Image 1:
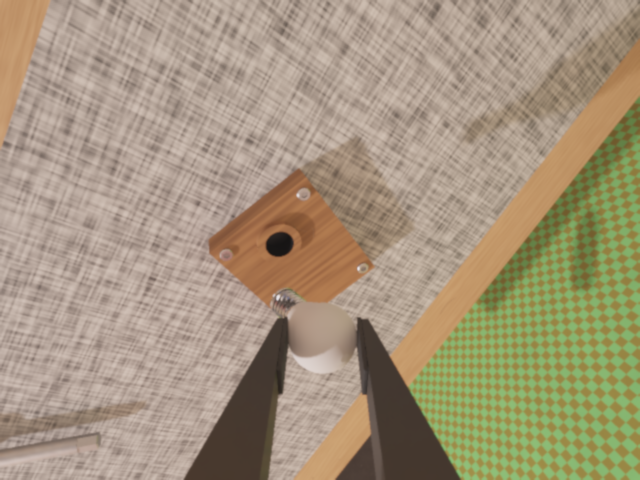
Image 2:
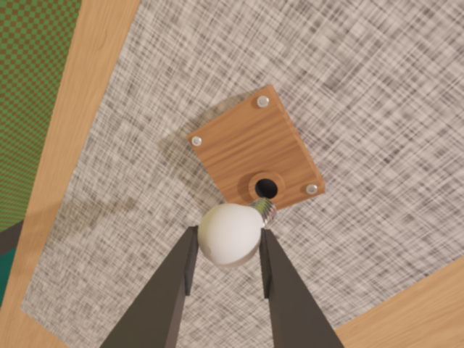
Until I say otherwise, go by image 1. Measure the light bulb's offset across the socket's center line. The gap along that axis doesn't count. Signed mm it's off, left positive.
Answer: 6.8 mm
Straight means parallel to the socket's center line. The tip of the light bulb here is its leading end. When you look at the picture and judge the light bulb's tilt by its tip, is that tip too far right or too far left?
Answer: The tip is too far left.
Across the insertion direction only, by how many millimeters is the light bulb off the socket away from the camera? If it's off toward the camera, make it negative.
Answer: +5.3 mm
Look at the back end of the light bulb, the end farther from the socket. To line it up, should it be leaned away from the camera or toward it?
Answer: Toward it
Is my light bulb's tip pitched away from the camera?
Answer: No.
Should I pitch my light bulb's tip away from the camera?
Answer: Yes.
